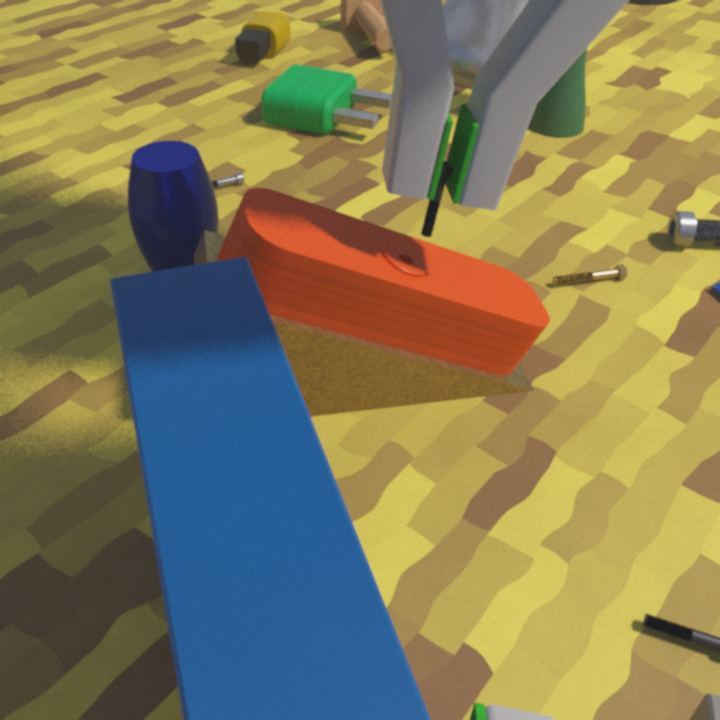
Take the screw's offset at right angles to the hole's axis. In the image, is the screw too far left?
No
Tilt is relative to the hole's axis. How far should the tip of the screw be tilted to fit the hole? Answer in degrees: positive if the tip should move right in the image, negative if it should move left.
-16°
